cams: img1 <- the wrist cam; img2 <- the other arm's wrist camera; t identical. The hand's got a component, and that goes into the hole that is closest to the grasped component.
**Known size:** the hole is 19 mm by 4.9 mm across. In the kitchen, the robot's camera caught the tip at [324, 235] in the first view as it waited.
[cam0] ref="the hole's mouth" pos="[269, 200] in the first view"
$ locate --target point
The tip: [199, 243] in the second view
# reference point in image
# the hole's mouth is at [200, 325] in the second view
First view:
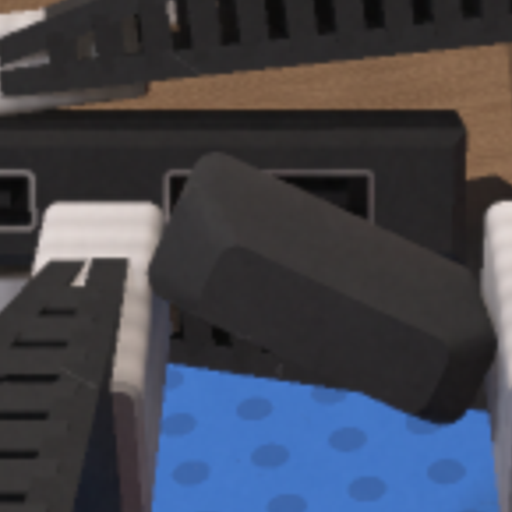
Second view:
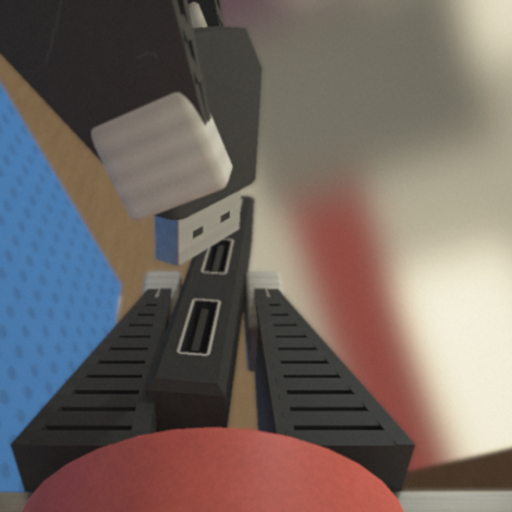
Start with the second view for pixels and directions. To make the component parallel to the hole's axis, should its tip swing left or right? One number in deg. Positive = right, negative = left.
0
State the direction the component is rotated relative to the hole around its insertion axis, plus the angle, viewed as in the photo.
clockwise, 26°
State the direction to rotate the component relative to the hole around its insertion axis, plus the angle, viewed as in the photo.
counterclockwise, 26°
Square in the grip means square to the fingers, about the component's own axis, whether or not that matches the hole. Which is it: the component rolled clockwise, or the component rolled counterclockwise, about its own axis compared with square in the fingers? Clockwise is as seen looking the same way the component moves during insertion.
Clockwise
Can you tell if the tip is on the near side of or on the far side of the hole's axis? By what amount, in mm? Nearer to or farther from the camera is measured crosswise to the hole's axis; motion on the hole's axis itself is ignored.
Near side, 5.2 mm
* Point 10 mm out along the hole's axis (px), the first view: [266, 220]
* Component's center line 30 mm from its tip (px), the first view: [323, 318]
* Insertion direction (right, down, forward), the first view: [-0.03, -0.19, 0.98]
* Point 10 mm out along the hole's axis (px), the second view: [200, 278]
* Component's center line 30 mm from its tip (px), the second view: [202, 54]
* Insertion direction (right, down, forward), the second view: [-0.02, 0.90, 0.44]
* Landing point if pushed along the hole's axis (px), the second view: [199, 339]
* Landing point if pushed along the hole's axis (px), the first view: [324, 195]
